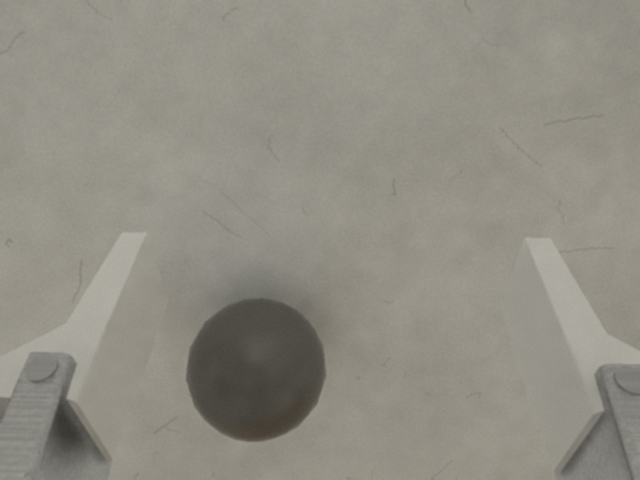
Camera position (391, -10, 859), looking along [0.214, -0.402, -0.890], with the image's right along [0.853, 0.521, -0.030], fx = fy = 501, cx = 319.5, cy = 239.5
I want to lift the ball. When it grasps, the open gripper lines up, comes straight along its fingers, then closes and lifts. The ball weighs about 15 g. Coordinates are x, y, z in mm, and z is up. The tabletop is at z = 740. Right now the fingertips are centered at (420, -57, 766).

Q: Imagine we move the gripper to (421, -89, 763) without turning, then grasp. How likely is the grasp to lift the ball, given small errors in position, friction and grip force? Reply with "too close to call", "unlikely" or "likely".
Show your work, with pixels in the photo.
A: Open fingertips: (115, 359) and (423, 366)
Their height above the table: 23 mm
Way in: clear.
The fingers overlap it by 14 mm from their tips.
Width at the pads: 34 mm
Once gripped, the pads press on it about 10° from head-on.
Weight: about 15 g
Center of mass: (257, 367)
The pads can hold that.
Answer: likely
